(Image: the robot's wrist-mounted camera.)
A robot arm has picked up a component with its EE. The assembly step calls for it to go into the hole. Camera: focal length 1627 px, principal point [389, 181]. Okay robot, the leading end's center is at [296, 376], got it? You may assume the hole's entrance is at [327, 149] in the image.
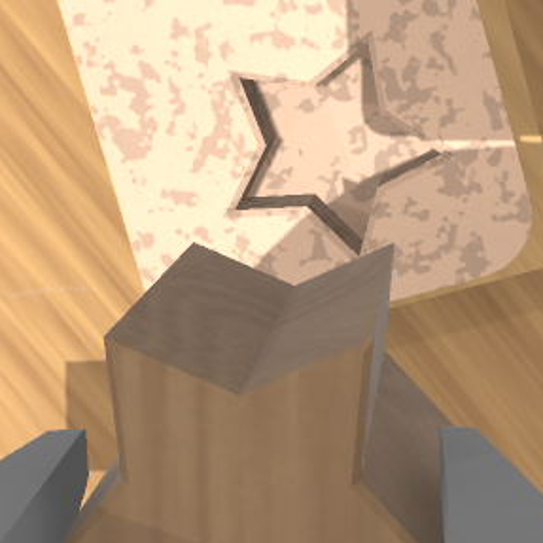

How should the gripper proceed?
Twist the component 15 degrees counterclockwise, as seen from its tail end. Move the component 3.4 mm left and 12.4 mm up in the image. Then slide it straight in.
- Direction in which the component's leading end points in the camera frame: [0.04, -0.13, 0.99]
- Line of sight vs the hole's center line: 8 degrees

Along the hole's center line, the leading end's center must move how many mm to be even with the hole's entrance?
Unclear when looking along the axis: probably 75 to 100 mm. A look from the side would help.
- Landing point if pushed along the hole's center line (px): [351, 233]
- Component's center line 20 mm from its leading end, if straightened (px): [273, 435]
